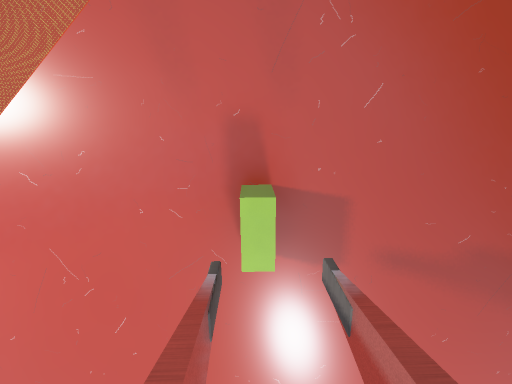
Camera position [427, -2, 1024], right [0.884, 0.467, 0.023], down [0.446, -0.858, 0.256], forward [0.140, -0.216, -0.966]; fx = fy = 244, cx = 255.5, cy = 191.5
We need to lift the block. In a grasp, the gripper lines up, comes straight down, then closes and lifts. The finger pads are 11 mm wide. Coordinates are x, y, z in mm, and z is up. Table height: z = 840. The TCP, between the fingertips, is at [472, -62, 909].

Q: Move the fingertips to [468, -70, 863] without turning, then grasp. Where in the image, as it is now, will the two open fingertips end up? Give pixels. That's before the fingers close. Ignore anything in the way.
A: [219, 241] and [294, 239]

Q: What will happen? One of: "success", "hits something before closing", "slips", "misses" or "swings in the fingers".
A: success

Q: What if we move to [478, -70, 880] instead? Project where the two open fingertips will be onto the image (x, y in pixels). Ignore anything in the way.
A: [230, 259] and [311, 257]

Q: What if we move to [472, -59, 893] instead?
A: [227, 252] and [317, 250]

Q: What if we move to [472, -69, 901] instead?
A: [218, 273] and [312, 270]

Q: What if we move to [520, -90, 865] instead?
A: [269, 293] and [340, 291]

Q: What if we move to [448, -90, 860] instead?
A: [184, 250] and [257, 248]

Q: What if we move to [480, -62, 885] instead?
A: [237, 255] and [322, 253]
